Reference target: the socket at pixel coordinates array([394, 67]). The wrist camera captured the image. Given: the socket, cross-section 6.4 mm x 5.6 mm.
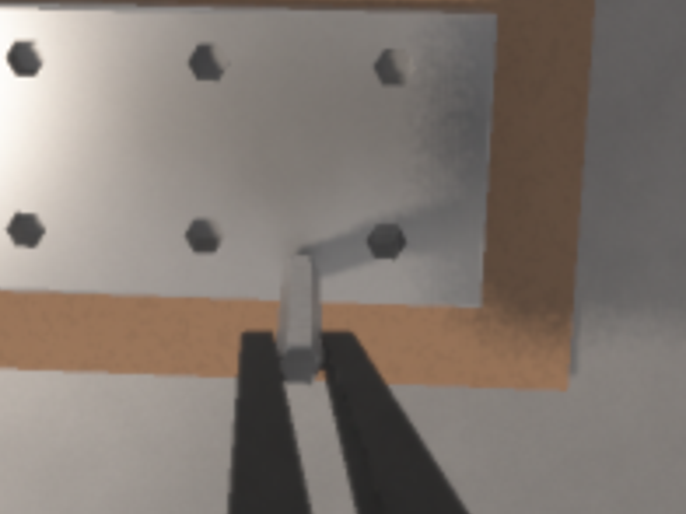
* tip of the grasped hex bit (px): (300, 270)
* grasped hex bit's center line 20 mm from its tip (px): (300, 315)
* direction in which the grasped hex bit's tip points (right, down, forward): [0.10, -0.10, 0.99]
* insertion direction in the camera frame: [0.05, -0.14, 0.99]

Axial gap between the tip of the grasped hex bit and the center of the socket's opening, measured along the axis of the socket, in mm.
Hard to tell from nearly end-on: roughly 0 to 12 mm. A look from the side would help.
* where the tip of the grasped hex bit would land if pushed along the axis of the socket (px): (299, 264)
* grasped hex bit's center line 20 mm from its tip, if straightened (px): (308, 320)

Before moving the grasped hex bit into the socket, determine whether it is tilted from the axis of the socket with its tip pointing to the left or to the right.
right

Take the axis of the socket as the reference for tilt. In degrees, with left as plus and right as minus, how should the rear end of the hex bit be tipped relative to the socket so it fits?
-3.2°

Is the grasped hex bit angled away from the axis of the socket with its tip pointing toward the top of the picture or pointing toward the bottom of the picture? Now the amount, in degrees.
1.8° down

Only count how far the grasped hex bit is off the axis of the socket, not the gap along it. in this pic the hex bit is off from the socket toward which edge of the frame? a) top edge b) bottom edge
b

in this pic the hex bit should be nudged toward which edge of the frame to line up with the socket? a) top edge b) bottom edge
a

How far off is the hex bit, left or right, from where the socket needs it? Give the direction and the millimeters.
13.6 mm left

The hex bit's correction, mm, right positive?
13.6 mm
